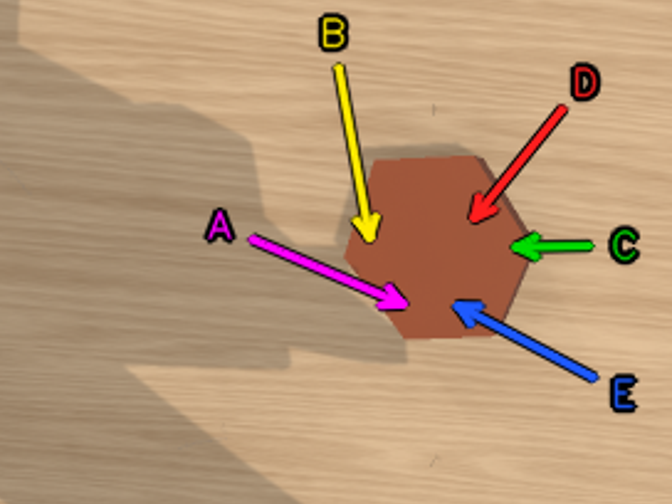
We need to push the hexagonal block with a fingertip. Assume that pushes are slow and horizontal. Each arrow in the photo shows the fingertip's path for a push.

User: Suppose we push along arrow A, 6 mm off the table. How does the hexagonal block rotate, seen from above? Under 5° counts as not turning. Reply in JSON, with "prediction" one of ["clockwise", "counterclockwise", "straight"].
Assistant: {"prediction": "counterclockwise"}
